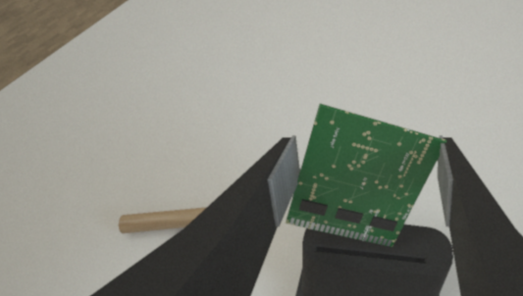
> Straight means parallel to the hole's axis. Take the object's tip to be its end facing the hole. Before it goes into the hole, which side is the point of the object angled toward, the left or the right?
It's angled toward the left.

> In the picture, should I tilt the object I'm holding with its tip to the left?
No

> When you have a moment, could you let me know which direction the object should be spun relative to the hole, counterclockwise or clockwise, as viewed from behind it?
Clockwise

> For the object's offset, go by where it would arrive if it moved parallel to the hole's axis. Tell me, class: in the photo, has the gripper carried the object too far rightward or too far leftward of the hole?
It has carried it too far leftward.

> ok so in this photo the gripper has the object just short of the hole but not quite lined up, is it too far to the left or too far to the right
too far to the left

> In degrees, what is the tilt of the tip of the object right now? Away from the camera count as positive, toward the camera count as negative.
-6°

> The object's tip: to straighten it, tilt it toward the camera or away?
Away, by 6°.

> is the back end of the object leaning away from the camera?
yes

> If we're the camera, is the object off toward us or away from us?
away from us

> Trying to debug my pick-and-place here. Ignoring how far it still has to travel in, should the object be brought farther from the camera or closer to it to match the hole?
Closer
